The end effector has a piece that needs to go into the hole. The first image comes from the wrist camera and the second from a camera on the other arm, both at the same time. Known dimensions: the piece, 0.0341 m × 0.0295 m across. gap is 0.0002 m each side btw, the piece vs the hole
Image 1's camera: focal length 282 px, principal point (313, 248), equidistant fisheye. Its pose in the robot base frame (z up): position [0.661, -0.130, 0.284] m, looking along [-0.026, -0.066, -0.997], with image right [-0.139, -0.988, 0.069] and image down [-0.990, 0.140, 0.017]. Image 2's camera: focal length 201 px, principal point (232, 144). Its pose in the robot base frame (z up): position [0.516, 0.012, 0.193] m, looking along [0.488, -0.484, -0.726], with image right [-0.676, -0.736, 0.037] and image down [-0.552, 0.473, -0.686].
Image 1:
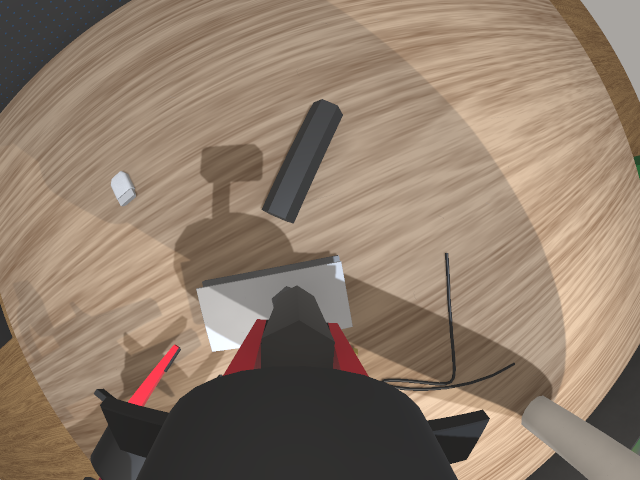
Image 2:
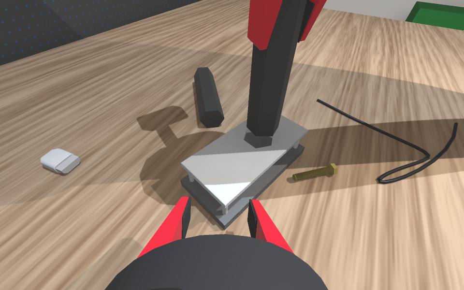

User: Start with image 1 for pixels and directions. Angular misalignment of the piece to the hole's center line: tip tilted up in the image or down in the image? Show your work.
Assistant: Tip at (296, 305)
50 mm back along its center line: (296, 318)
If it were straight, that would be at (296, 321)
The difference has a component of 2.6 px up in the image
At about 1.43 px/mm, that's 2.6 / 1.43 = 1.8 mm
Its rear end leans asin(1.8 / 50) = 2° that way, so its tip points down in the image
Answer: down
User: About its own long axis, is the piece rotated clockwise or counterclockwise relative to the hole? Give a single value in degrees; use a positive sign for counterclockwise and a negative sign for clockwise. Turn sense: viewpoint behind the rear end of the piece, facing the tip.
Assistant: -14
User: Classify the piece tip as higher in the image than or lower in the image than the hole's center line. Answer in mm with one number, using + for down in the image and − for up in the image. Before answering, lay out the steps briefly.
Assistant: Tip at (296, 305), hole at (290, 305)
Gap along the axis ≈ 10.8 mm
Pushed straight in, it lands at (295, 302)
Its miss has a component of 2.4 px up in the image
Scale that way ≈ 1.11 px/mm
Offset = 2.4 / 1.11 = 2.2 mm
Answer: -2.2
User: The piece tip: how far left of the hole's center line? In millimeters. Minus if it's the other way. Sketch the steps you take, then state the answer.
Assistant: Tip at (296, 305), hole at (290, 305)
Gap along the axis ≈ 10.8 mm
Pushed straight in, it lands at (295, 302)
Its miss has a component of 5.9 px right
Scale that way ≈ 1.14 px/mm
Offset = 5.9 / 1.14 = 5.2 mm
Answer: -5.2
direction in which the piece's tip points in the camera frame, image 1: [-0.06, 0.02, 1.00]
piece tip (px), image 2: (262, 126)
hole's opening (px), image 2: (258, 137)
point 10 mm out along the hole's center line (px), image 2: (259, 130)
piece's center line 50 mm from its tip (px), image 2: (268, 83)
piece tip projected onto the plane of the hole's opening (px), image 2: (260, 134)
